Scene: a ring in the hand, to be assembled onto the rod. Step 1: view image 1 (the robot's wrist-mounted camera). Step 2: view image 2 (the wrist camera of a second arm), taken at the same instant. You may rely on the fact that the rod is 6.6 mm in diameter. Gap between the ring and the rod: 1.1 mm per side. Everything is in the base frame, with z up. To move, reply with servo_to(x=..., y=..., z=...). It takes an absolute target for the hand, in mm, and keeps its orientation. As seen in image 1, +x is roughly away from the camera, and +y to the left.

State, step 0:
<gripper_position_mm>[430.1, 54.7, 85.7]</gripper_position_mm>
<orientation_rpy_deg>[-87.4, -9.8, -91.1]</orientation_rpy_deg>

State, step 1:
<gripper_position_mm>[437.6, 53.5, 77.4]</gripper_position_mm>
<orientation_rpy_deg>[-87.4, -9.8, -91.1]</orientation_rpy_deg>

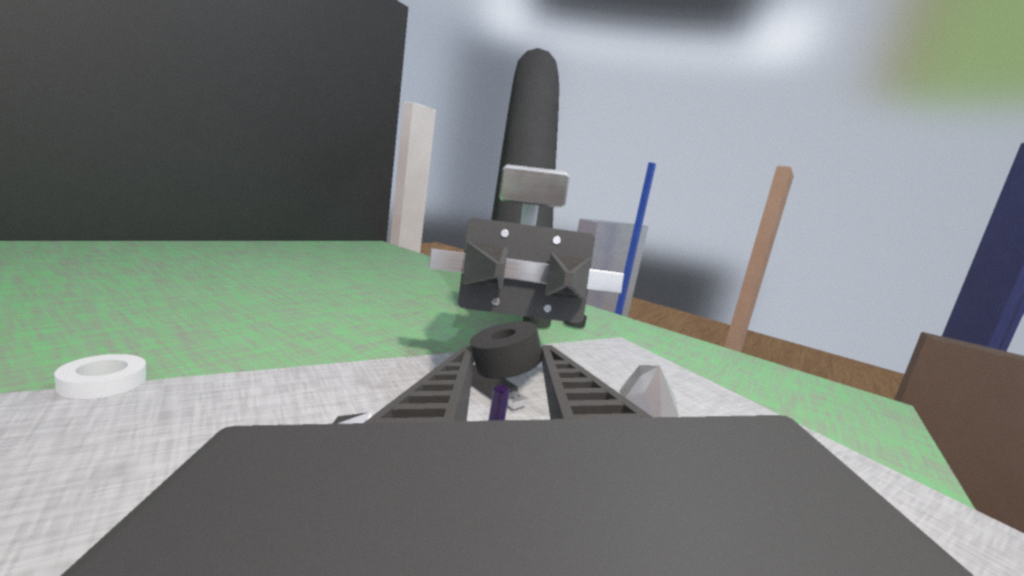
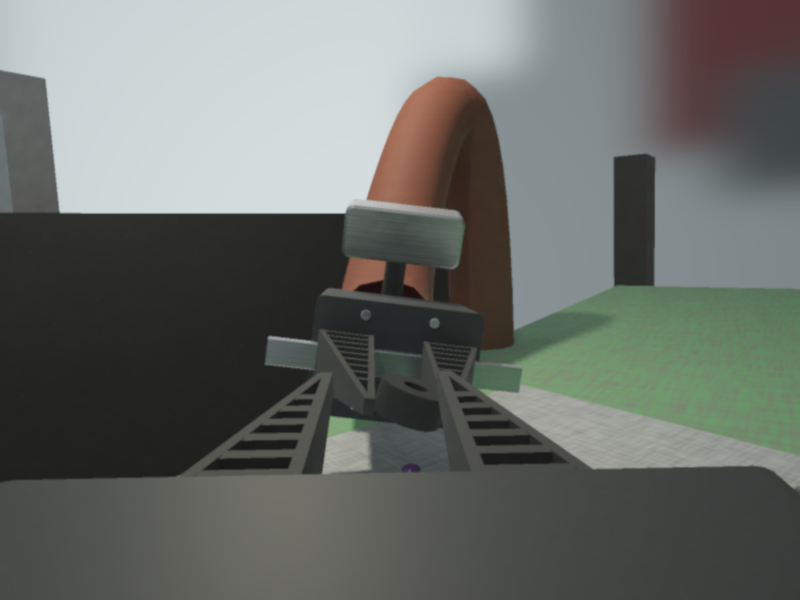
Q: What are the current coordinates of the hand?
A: [437.6, 53.5, 77.4]
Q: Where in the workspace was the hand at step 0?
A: [430.1, 54.7, 85.7]
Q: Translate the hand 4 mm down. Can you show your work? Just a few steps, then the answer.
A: Now at [437.6, 53.5, 77.4]
Move by [0.0, 0.0, -4.0]
x: 437.6 + 0.0 = 437.6
y: 53.5 + 0.0 = 53.5
z: 77.4 - 4.0 = 73.4
So: servo_to(x=437.6, y=53.5, z=73.4)
